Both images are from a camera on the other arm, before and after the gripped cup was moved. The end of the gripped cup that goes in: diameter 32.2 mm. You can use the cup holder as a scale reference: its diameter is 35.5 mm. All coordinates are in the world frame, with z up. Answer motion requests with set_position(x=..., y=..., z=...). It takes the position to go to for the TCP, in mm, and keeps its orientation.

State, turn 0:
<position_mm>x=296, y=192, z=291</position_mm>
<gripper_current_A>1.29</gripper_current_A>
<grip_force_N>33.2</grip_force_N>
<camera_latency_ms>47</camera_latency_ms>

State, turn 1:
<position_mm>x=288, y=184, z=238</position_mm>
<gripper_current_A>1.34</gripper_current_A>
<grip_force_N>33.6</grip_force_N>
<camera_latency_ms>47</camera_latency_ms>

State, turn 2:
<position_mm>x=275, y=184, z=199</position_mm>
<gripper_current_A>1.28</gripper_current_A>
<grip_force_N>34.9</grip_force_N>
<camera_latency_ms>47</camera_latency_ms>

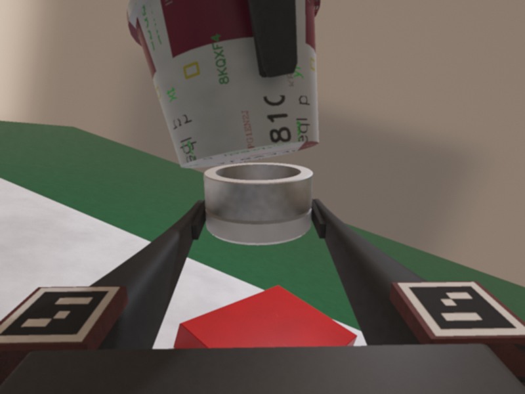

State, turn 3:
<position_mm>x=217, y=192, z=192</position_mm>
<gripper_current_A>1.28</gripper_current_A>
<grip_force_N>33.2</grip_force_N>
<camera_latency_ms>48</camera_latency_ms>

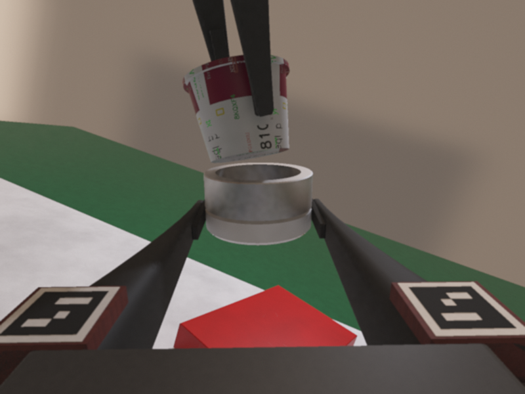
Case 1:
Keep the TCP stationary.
set_position(x=217, y=192, z=192)
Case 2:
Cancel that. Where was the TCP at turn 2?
x=275, y=184, z=199
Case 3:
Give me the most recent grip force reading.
33.2 N
